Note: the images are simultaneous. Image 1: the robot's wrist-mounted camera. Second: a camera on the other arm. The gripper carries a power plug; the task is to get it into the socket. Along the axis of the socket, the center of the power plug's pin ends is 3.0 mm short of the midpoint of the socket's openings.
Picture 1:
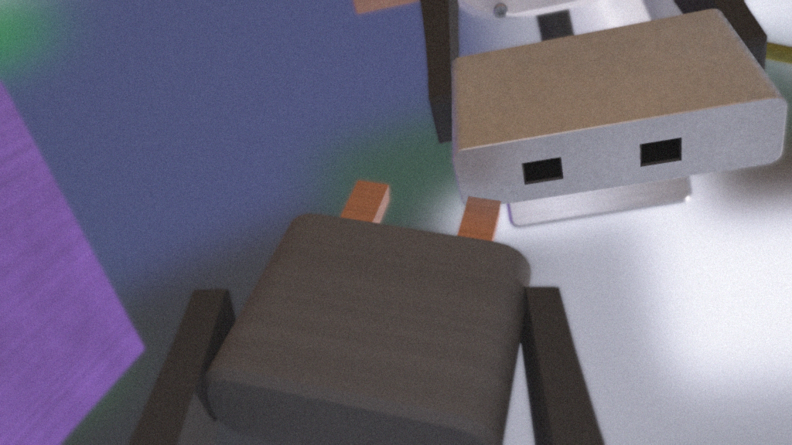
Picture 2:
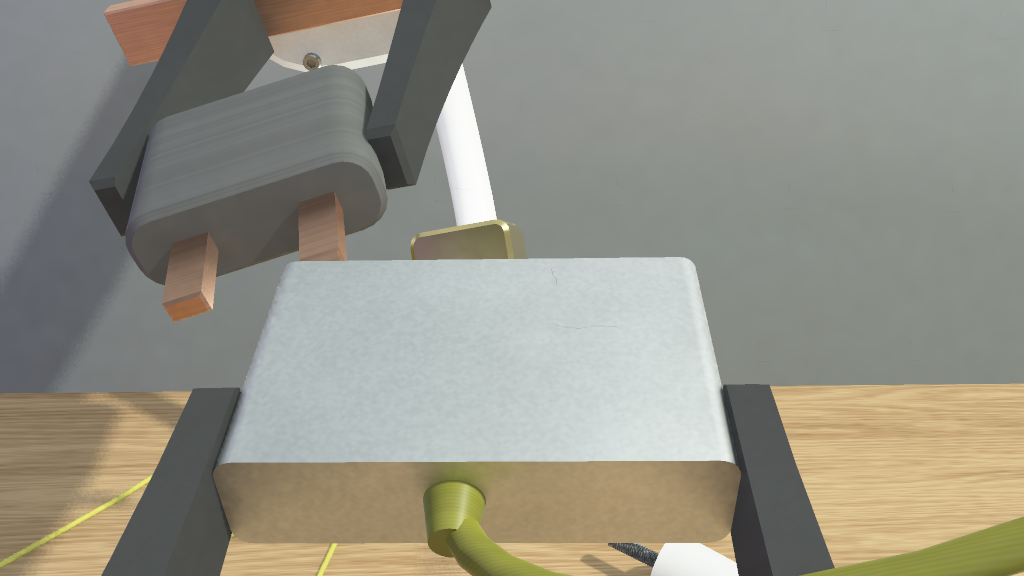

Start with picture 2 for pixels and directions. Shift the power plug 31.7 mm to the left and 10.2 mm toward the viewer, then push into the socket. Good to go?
No. That move goes the wrong way. Tilt the power plug's back end 11° to the right and 4° toward the viewer, pivoting on its leading end. Twist it 13° anticlockwise, as seen from its back end. Move the power plug 31.7 mm to the right and 10.2 mm toward the viewer. Then guide it straight in.
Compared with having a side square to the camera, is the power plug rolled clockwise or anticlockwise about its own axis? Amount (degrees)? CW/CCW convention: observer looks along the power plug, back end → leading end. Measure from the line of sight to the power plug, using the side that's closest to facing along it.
Clockwise, 25°
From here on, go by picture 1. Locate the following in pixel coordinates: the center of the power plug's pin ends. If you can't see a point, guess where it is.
[428, 196]
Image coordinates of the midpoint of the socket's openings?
[600, 161]
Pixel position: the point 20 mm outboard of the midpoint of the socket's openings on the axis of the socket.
[620, 228]
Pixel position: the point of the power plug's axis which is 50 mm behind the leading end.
[353, 406]
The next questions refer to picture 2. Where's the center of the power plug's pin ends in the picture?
[255, 286]
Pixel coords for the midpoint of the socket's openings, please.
[471, 295]
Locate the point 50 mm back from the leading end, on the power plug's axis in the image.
[262, 134]
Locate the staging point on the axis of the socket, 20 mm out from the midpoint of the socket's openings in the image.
[478, 219]
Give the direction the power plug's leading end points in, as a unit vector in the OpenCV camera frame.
[0.19, 0.59, -0.78]
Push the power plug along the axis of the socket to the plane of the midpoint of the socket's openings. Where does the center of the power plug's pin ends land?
[250, 299]
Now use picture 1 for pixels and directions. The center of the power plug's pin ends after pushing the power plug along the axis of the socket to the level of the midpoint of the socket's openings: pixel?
[428, 187]
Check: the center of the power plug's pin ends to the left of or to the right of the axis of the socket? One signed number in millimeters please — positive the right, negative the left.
-33.3
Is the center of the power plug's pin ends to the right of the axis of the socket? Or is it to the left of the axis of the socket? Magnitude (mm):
Left, 33.3 mm
